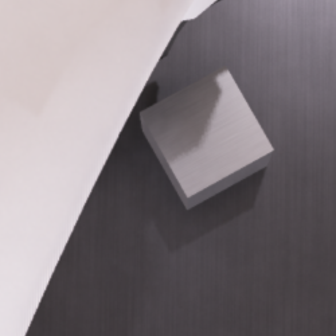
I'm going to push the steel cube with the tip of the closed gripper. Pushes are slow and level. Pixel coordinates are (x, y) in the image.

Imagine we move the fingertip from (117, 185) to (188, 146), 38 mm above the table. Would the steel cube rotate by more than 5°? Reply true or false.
false
